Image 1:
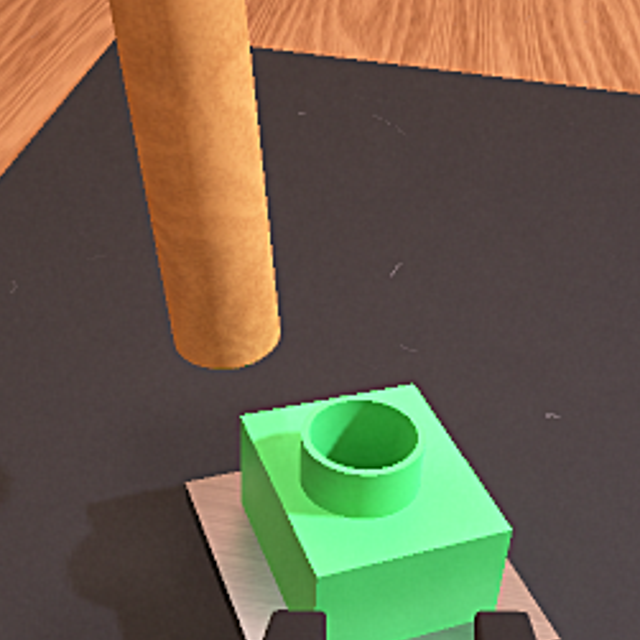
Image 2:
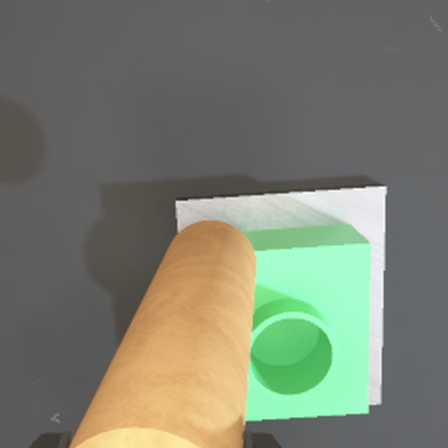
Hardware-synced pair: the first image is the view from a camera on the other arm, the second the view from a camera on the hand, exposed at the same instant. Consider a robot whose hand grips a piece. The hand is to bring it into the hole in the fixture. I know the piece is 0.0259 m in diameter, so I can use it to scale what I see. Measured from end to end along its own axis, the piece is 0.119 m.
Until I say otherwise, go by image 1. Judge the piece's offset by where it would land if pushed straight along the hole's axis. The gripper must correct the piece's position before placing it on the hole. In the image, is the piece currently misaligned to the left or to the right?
To the left
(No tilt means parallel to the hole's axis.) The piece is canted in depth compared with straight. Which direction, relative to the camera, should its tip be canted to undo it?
Toward the camera
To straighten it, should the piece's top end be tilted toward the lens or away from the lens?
Away from the lens, 4 degrees.
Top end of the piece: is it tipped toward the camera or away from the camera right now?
toward
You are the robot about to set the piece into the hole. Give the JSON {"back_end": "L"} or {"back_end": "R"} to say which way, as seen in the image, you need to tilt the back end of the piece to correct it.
{"back_end": "R"}
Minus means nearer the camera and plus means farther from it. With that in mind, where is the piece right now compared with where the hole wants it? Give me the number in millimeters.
+25 mm
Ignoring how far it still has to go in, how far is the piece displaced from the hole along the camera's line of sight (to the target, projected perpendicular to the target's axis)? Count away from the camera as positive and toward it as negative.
+25 mm
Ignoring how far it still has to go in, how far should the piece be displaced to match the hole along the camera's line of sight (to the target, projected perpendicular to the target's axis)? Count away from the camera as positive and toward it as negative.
-25 mm
